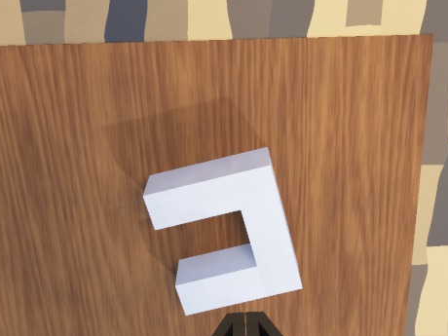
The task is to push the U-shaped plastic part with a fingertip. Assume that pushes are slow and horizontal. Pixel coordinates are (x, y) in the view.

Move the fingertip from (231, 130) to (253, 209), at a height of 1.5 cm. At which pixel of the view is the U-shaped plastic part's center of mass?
(234, 230)

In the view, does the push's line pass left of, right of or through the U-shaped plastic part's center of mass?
Right of it

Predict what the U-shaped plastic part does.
It slides, and turns clockwise by about 15° (seen from above).
